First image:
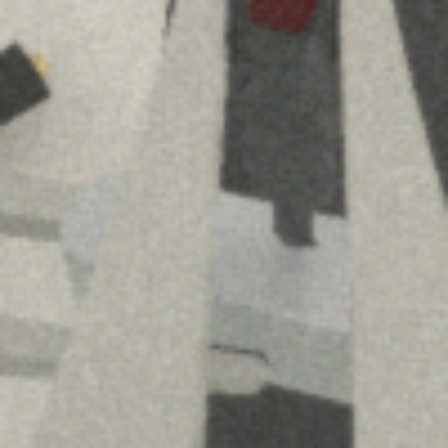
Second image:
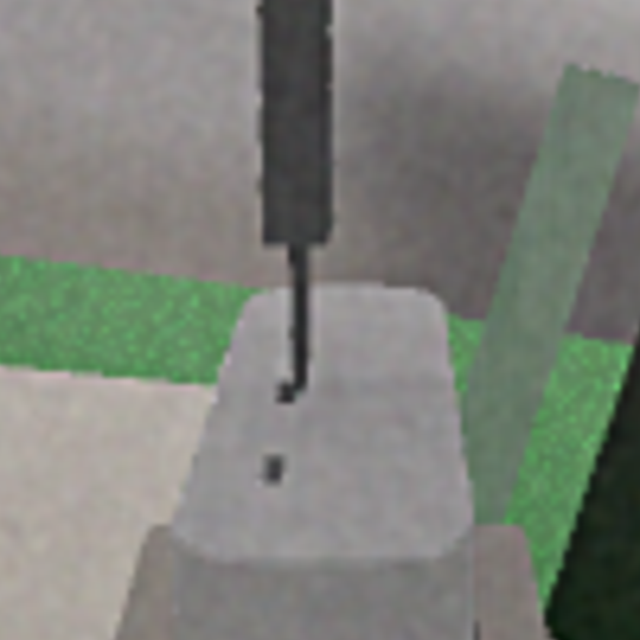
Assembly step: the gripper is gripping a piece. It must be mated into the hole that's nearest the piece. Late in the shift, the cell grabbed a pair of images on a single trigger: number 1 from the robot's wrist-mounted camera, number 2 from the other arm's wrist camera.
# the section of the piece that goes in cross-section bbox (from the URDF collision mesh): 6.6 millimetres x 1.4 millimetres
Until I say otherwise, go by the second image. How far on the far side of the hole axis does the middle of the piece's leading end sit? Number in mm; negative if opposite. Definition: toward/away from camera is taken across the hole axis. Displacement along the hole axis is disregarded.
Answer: -0.1
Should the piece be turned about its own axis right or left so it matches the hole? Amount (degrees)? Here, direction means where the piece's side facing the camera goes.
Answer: Unclear from this view: somewhere between 7° left and 21° right. A closer look or another angle would help.
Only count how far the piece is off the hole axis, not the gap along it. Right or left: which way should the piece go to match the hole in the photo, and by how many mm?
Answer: Left, 1.4 mm
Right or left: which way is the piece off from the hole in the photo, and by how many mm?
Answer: Right, 1.4 mm
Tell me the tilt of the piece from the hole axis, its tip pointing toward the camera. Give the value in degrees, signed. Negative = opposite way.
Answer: 0
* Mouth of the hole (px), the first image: (297, 239)
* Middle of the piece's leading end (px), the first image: (294, 245)
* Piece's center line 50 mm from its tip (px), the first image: (284, 23)
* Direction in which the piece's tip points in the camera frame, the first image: [0.02, 0.80, 0.60]
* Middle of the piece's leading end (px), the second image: (301, 389)
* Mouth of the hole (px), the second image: (286, 390)
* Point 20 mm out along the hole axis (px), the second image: (283, 179)
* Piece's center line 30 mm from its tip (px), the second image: (297, 67)
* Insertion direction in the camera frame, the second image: [0.00, 0.92, 0.39]
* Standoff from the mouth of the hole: 0.1 mm
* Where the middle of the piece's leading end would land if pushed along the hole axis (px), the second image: (301, 390)
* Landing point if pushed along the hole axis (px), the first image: (294, 245)
